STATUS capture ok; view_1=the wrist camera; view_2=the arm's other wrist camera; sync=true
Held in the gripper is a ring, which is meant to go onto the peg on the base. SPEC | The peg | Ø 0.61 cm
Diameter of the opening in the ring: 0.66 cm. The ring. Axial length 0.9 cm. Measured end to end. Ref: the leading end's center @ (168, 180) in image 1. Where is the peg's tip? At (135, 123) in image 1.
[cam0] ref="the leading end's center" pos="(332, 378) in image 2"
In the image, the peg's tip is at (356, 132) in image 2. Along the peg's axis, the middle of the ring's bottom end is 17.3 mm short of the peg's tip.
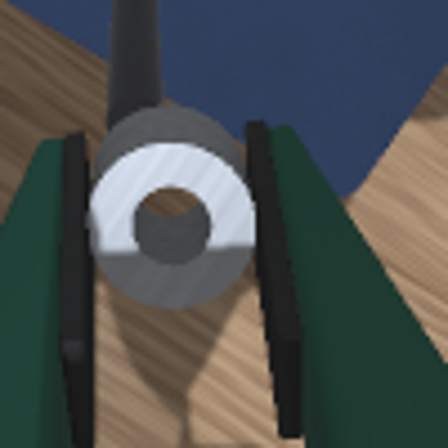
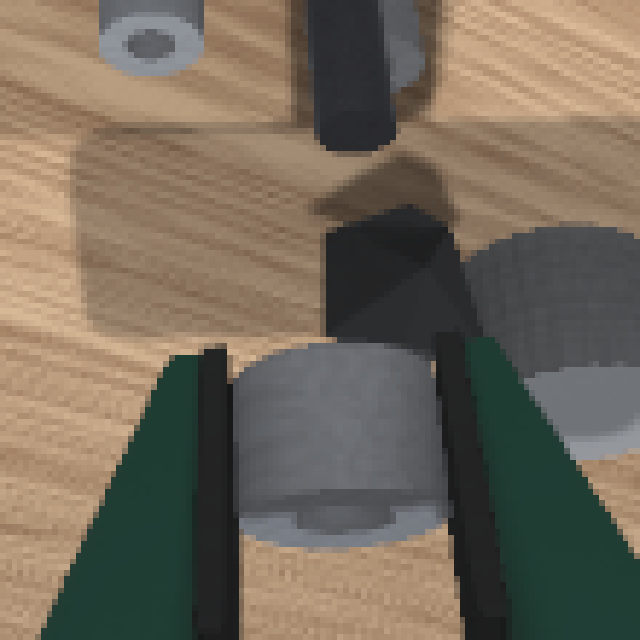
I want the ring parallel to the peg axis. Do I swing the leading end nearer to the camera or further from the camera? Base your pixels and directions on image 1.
nearer
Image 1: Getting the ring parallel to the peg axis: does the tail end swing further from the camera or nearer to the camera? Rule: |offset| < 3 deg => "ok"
further
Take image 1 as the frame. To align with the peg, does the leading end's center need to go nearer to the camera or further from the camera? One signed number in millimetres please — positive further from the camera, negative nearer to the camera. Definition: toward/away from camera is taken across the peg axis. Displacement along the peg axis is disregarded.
3.0
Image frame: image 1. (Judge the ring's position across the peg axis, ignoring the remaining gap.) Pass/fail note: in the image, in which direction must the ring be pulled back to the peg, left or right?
Left
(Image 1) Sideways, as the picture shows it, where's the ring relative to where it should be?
Too far right
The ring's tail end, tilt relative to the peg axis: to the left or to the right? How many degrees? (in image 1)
0.1 deg left
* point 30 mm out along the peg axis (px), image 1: (135, 297)
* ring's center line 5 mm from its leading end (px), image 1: (170, 204)
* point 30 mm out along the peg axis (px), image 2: (400, 553)
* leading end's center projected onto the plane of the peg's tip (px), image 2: (314, 157)
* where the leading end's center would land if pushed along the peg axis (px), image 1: (164, 95)
